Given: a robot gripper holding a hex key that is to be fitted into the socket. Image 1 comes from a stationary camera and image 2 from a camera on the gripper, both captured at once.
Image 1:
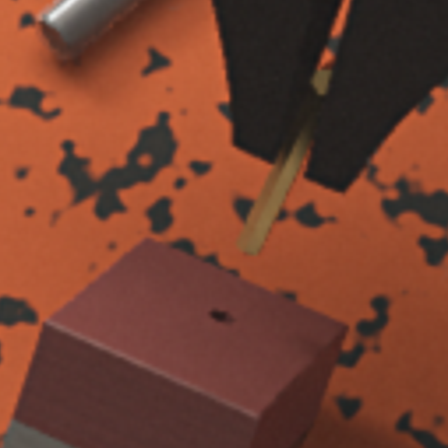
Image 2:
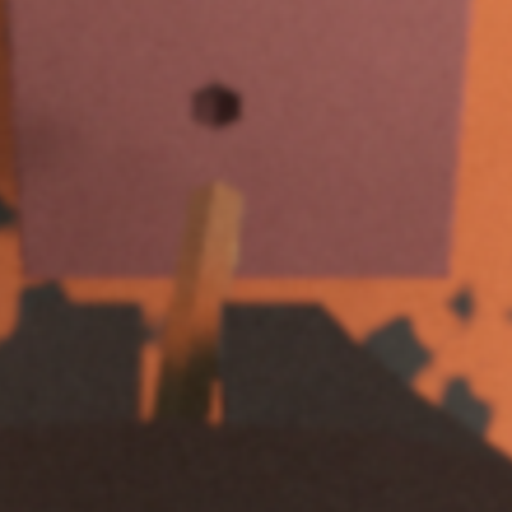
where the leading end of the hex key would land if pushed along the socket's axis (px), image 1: (224, 315)
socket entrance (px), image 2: (215, 106)
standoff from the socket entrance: 12 mm

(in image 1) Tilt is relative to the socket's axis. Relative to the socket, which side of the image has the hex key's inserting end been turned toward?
Left

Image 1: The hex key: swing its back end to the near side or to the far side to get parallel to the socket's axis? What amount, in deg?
1° to the far side
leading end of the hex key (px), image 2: (216, 202)
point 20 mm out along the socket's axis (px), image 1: (260, 206)
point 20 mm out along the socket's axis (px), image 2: (217, 255)
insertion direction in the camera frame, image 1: [-0.29, 0.89, 0.36]

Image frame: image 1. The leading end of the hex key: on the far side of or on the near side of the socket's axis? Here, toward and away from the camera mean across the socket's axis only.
far side

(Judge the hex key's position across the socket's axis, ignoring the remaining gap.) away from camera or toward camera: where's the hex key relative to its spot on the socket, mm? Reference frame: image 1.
away from camera, 1 mm
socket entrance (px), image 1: (221, 316)
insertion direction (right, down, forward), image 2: [0.00, -0.53, 0.85]
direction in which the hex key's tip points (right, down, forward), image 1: [-0.38, 0.84, 0.38]
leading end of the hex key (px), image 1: (247, 249)
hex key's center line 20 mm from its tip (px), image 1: (298, 143)
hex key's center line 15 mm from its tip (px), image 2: (195, 327)
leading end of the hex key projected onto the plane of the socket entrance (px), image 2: (214, 116)

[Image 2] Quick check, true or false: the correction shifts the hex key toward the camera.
True

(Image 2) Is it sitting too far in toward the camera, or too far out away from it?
Too far out away from it

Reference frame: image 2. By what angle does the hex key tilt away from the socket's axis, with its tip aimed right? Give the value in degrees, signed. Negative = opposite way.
6

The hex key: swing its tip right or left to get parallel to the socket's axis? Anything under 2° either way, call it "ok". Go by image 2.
left
